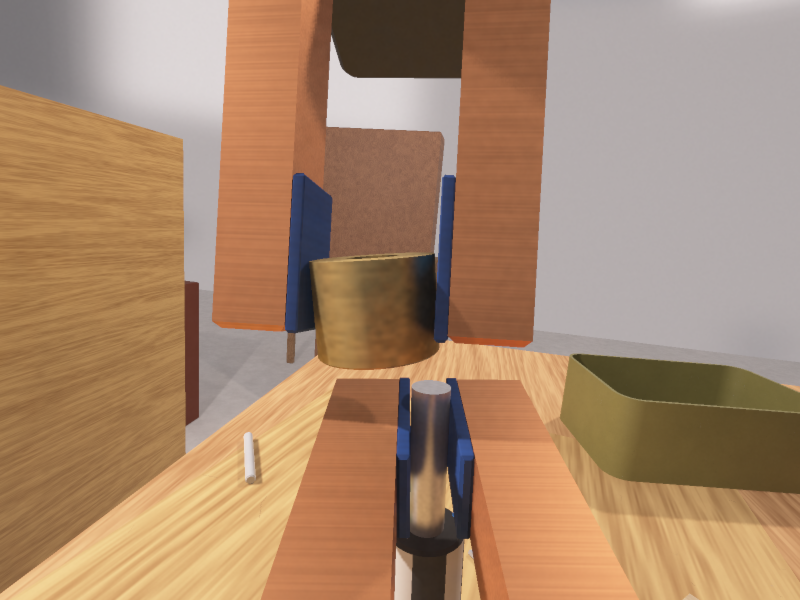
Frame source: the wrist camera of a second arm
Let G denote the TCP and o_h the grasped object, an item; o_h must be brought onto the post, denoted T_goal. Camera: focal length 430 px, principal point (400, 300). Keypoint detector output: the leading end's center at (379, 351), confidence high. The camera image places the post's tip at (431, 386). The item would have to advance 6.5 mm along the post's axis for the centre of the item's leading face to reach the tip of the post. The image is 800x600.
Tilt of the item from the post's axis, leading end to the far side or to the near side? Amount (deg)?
near side, 1°
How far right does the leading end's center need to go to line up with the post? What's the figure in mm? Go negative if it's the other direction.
9.0
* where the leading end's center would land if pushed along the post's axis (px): (378, 389)
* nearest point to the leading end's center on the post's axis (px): (432, 350)
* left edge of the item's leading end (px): (319, 354)
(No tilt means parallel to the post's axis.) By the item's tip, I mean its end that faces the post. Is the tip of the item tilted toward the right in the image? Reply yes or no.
yes
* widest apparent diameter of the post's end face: 39 px
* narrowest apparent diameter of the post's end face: 14 px
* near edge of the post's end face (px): (432, 394)
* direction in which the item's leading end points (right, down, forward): [0.06, 0.99, 0.15]
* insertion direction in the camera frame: [-0.03, 0.99, 0.17]
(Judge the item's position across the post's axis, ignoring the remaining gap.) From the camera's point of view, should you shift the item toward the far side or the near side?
The far side
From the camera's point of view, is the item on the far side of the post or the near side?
The near side
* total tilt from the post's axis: 5°
